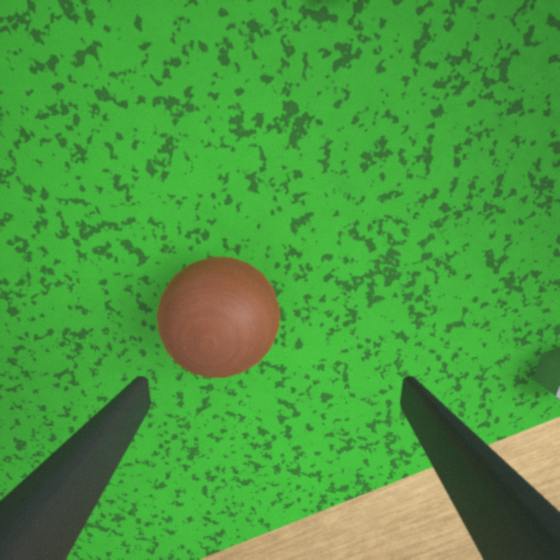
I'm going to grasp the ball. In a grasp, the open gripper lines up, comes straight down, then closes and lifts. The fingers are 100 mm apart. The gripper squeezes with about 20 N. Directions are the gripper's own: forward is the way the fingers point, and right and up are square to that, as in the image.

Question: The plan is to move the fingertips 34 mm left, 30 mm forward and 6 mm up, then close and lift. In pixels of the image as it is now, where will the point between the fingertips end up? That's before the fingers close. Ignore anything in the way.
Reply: (206, 341)

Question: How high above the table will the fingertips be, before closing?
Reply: 68 mm

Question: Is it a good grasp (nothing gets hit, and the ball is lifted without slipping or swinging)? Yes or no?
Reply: No
